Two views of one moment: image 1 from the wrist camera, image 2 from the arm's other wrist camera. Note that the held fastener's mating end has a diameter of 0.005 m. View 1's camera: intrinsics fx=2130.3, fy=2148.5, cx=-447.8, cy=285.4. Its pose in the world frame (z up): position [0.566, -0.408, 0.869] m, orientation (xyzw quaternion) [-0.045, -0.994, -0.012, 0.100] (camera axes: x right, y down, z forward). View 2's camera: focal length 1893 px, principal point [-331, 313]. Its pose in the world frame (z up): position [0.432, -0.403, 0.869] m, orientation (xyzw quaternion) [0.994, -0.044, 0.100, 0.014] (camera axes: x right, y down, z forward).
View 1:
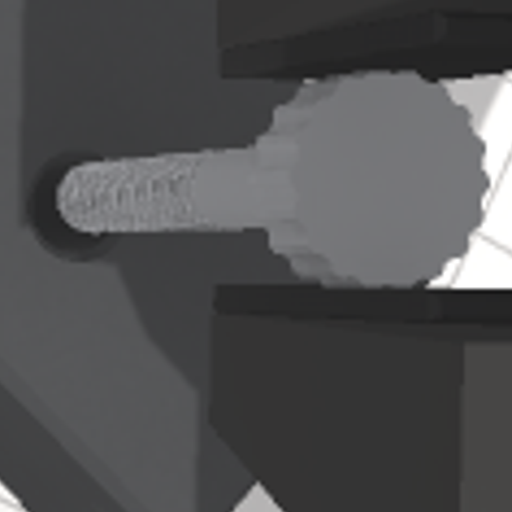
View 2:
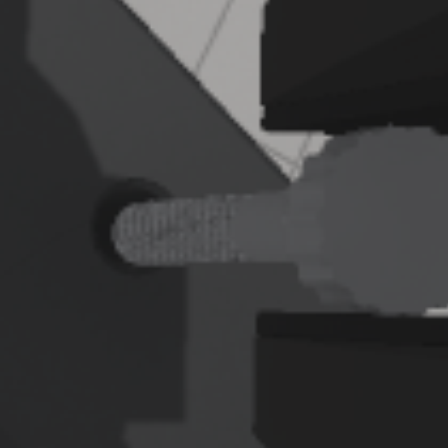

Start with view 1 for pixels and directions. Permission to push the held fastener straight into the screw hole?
Yes. It's lined up and straight, so slide it straight in.
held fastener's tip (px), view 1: [88, 197]
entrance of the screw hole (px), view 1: [78, 206]
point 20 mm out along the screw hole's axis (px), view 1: [221, 199]
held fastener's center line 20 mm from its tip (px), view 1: [234, 189]
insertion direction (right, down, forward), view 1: [-0.20, -0.02, 0.98]
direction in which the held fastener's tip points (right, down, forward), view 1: [-0.20, -0.01, 0.98]
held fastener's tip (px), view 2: [139, 233]
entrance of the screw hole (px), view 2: [136, 226]
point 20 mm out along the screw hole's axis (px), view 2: [263, 219]
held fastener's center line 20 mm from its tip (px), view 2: [268, 227]
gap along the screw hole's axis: 1.1 mm
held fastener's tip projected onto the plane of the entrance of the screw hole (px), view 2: [133, 233]
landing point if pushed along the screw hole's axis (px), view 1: [81, 198]
